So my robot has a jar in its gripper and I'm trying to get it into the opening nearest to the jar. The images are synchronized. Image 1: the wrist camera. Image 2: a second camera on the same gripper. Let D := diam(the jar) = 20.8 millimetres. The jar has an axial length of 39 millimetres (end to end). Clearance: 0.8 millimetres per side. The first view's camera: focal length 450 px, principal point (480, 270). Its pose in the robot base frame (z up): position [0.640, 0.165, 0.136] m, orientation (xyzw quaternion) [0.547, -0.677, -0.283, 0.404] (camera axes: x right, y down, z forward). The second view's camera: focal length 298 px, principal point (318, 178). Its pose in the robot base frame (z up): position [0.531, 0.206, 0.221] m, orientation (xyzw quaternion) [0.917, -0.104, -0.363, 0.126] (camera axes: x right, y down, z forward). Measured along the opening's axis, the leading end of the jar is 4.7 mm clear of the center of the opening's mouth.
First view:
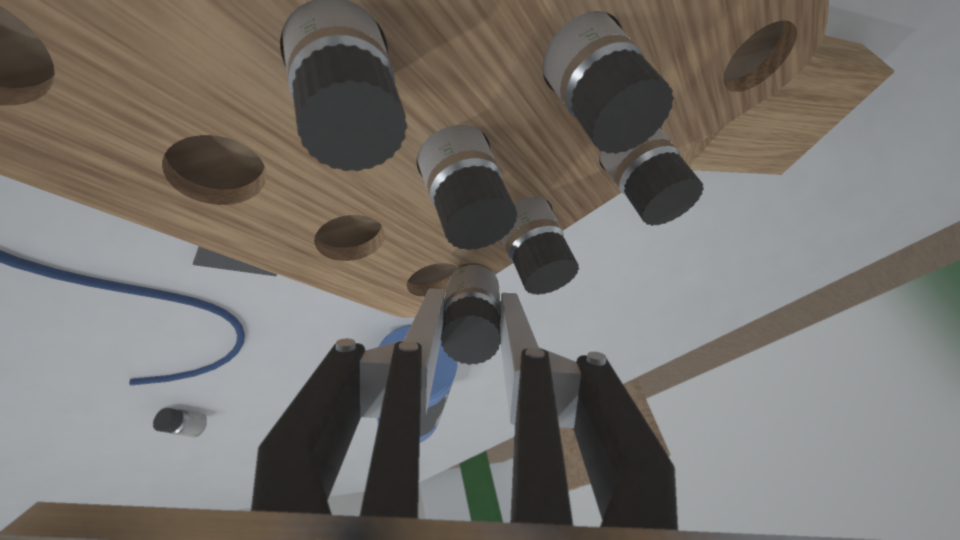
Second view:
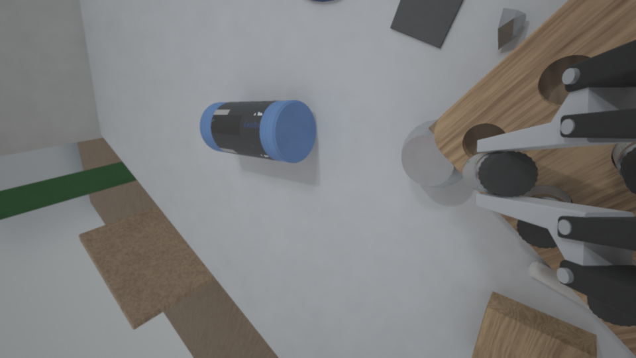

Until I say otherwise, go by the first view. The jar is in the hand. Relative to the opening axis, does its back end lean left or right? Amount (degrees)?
left, 12 degrees
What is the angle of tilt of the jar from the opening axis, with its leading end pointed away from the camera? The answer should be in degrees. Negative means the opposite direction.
+31
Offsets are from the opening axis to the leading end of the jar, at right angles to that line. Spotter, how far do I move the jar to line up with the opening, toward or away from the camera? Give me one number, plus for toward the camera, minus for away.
+3.9 mm
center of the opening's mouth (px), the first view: (434, 280)
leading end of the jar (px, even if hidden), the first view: (473, 283)
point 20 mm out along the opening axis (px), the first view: (447, 323)
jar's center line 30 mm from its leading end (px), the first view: (471, 325)
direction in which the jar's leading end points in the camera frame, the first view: [0.01, -0.45, 0.89]
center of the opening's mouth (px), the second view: (484, 143)
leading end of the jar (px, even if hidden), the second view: (481, 172)
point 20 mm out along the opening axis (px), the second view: (476, 154)
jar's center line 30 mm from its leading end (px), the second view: (503, 173)
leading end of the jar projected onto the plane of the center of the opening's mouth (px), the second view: (483, 169)
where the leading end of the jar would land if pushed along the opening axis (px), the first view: (469, 274)
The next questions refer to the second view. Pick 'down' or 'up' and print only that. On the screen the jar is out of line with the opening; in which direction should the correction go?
up
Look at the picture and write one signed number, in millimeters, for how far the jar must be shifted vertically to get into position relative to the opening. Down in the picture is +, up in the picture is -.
-14.7 mm
